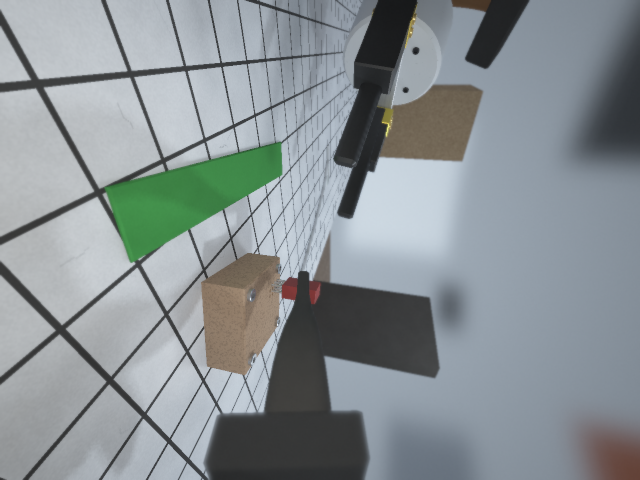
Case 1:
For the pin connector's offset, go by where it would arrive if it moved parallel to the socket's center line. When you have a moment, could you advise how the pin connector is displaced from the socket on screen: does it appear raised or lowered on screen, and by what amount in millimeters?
Raised, 3.4 mm
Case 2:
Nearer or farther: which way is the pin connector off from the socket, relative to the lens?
Nearer
